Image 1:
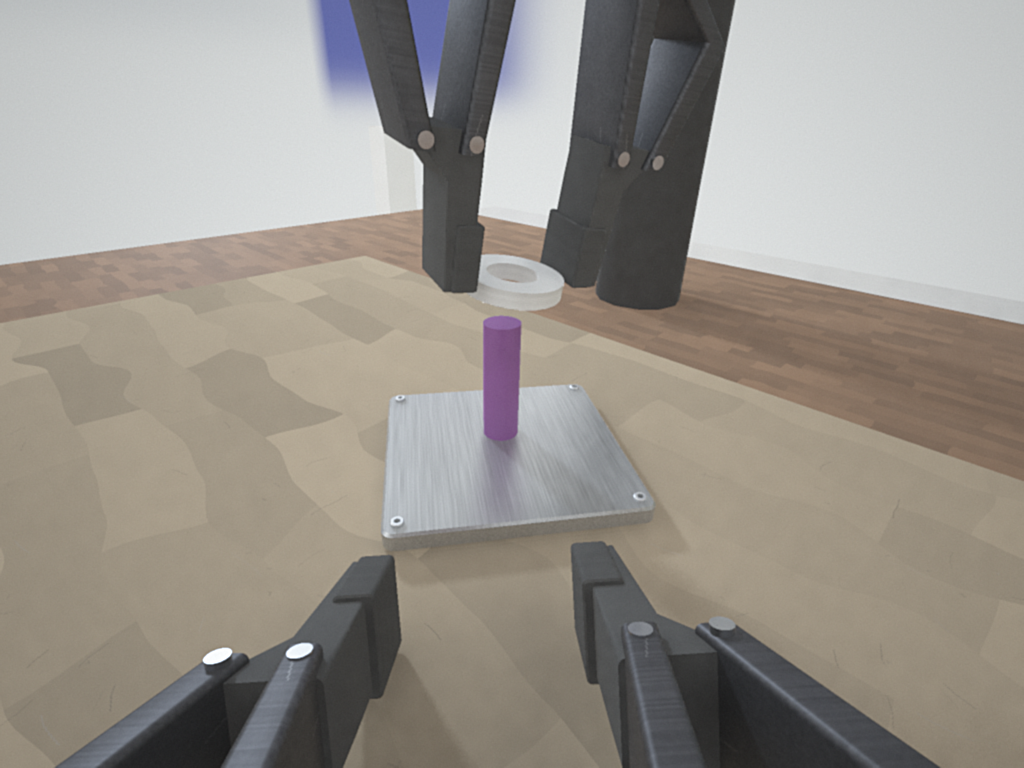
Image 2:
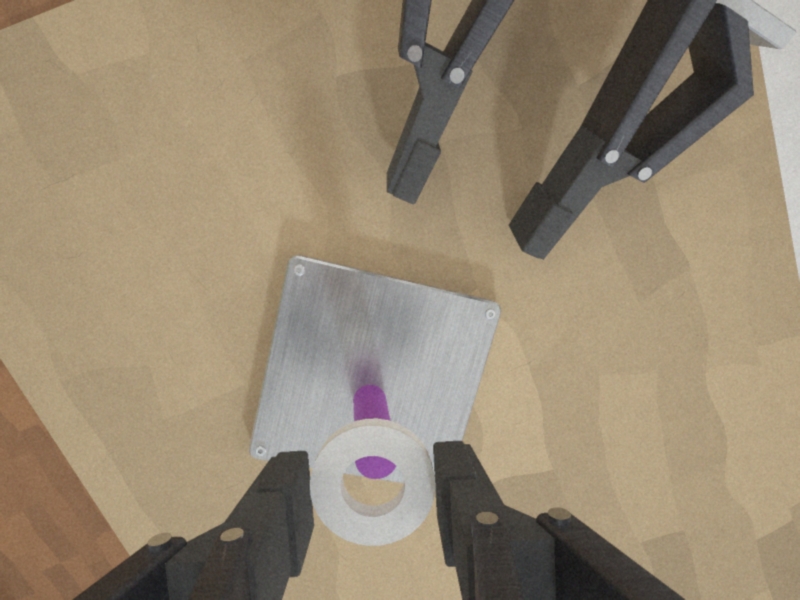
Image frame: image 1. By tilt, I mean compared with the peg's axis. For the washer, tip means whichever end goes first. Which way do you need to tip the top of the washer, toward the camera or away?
away

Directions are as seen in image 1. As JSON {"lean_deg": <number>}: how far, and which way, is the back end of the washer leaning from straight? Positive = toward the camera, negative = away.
{"lean_deg": 4}

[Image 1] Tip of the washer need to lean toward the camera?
Yes

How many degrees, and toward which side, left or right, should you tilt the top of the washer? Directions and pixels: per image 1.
8 degrees, left

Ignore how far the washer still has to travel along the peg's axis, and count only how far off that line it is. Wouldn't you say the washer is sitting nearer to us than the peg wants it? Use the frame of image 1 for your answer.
Yes

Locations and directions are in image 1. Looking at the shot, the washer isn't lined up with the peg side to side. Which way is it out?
Right

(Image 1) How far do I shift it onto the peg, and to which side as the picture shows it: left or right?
3 mm to the left

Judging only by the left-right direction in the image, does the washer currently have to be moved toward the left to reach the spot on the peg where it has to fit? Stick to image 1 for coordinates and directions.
Yes
